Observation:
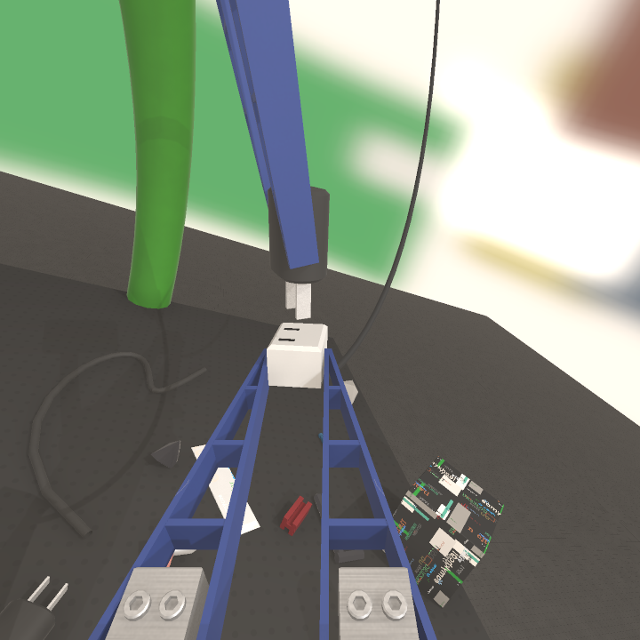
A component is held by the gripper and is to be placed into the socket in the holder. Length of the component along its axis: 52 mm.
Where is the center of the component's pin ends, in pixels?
[297, 313]

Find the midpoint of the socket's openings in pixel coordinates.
[289, 334]

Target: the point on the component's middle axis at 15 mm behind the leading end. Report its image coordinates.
[298, 280]

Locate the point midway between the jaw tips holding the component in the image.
[296, 253]

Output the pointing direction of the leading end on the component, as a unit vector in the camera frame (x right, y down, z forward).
[-0.04, 0.91, 0.42]

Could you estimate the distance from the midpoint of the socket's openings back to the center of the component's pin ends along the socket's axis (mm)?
10.7 mm

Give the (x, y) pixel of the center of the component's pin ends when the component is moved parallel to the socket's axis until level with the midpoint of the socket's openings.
[298, 335]

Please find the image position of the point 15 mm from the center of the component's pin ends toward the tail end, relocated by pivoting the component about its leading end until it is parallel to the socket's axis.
[297, 280]

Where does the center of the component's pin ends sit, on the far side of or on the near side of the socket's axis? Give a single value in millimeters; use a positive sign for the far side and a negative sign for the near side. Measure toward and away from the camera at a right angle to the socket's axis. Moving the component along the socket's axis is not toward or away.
-1.4

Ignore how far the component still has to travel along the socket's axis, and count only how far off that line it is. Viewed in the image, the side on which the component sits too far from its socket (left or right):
Right

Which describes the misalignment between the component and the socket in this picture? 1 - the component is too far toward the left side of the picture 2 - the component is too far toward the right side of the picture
2

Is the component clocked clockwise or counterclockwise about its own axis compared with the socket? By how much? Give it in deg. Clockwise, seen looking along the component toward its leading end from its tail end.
counterclockwise, 30°

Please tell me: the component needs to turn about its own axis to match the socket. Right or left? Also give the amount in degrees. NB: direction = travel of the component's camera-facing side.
left, 30°

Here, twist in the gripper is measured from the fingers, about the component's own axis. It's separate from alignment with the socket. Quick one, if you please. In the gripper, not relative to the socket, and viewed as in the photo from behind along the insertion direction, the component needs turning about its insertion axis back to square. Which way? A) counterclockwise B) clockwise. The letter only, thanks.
B

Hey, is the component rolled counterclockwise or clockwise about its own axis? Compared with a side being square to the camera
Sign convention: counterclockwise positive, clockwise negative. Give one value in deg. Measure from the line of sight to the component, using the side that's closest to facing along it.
21

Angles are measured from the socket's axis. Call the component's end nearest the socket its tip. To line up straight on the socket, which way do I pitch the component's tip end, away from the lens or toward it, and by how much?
Toward the lens, 4°

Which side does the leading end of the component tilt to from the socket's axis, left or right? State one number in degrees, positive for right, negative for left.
-1

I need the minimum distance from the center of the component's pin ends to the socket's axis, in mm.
4.3 mm
